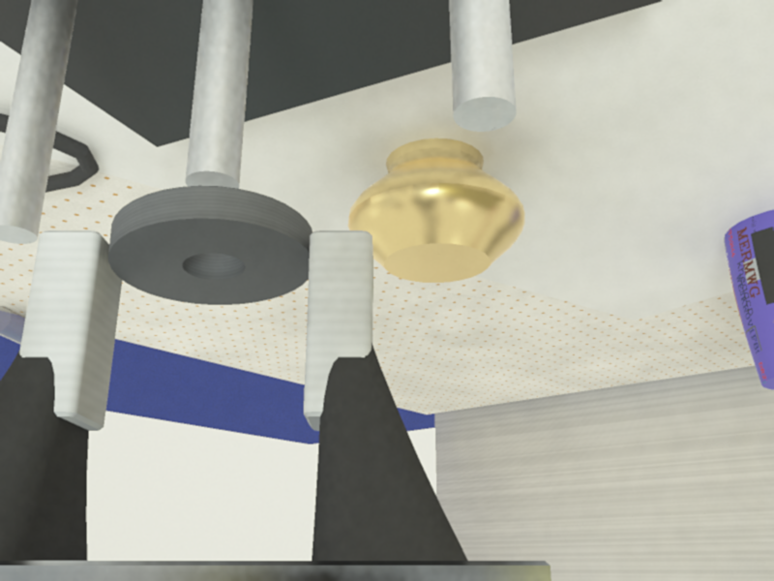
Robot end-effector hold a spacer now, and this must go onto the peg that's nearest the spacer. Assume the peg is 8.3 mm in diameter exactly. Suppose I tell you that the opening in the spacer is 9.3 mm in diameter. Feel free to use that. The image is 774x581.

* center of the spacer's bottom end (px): (215, 236)
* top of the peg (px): (212, 184)
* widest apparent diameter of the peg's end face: 54 px
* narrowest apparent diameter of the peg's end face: 24 px
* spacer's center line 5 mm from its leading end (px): (214, 265)
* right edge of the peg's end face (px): (239, 187)
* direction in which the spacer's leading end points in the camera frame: [-0.06, -0.92, 0.40]
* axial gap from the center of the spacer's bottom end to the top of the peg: 9 mm
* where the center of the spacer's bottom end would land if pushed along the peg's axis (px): (219, 183)
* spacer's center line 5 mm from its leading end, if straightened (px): (212, 266)
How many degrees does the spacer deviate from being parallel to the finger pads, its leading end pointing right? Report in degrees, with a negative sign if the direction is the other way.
-3
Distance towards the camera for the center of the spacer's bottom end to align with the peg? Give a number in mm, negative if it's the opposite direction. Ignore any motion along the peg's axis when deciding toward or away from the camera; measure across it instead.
0
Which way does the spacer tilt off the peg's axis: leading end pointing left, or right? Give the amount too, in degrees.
left, 2 degrees
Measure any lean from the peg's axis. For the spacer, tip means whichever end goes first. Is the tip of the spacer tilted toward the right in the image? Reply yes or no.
no
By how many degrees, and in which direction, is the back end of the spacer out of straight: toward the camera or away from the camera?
4°, toward the camera
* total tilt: 5 degrees
